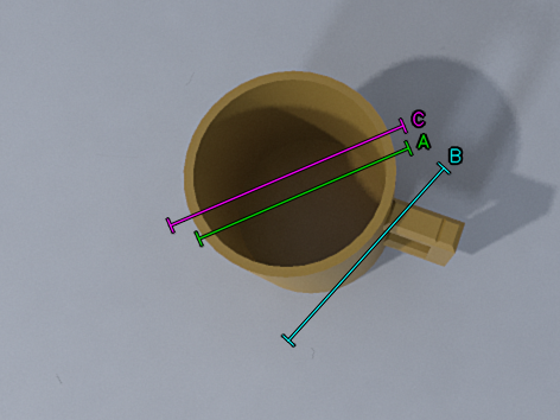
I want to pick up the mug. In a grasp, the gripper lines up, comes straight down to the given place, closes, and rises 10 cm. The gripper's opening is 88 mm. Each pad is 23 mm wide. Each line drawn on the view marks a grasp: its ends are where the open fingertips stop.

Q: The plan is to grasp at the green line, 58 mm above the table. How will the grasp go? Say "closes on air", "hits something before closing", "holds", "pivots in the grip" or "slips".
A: holds
